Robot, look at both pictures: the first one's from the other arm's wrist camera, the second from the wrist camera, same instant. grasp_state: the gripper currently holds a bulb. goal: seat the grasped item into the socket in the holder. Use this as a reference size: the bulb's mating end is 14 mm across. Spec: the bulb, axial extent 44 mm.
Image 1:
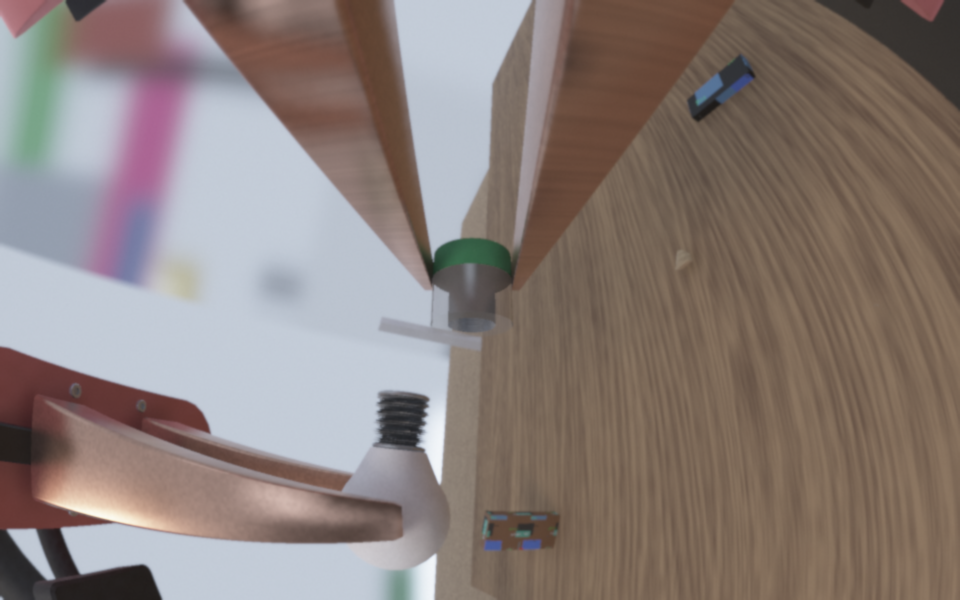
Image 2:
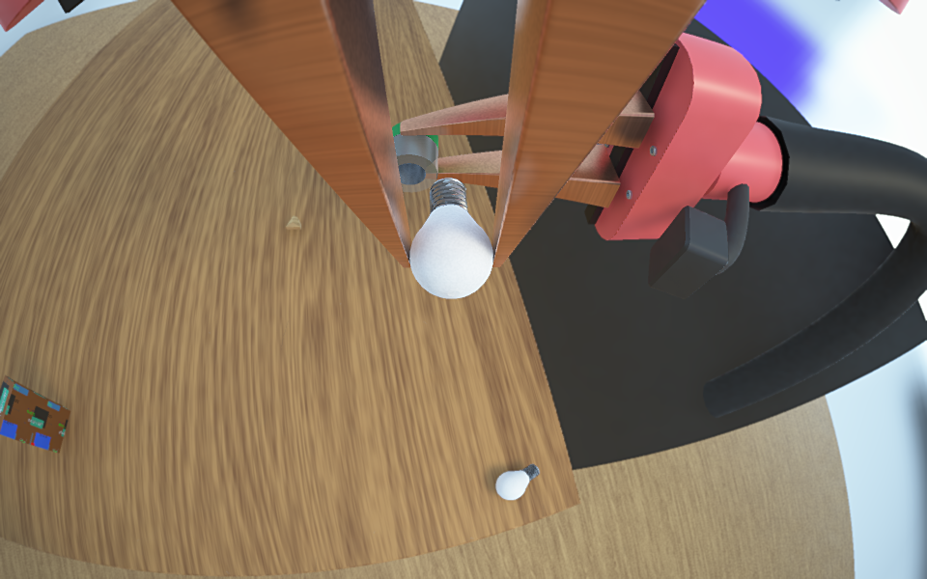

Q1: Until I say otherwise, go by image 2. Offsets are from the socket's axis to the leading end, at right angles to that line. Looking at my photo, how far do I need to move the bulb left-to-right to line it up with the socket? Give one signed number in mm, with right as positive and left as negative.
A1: -16 mm
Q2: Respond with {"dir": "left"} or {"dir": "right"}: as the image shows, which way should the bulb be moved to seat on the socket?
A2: {"dir": "left"}
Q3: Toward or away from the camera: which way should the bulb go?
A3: Away from the camera
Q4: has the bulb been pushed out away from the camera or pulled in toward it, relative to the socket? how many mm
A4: pulled in toward the camera, 18 mm
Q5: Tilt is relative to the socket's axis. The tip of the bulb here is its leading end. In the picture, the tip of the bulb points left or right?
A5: left
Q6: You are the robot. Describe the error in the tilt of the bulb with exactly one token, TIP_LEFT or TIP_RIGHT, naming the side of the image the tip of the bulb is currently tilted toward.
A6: TIP_LEFT
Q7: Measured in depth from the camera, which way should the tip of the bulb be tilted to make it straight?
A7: Toward the camera
